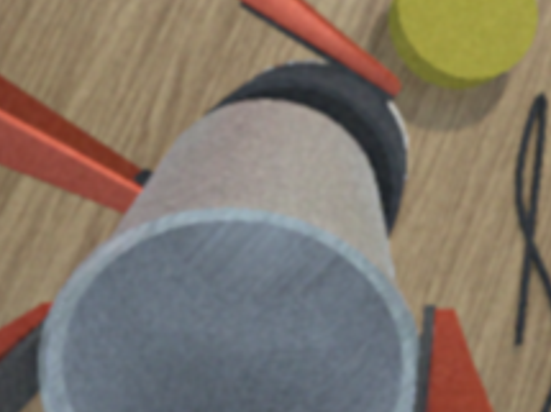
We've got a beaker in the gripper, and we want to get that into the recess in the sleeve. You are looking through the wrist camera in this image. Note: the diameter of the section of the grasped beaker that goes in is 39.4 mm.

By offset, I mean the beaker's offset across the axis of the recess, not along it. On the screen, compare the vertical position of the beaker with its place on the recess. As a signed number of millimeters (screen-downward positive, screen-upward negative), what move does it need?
+3.3 mm
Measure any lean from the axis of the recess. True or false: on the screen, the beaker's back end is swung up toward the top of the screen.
False
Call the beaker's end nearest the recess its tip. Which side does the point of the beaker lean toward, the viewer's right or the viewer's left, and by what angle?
The viewer's left, 5.8°
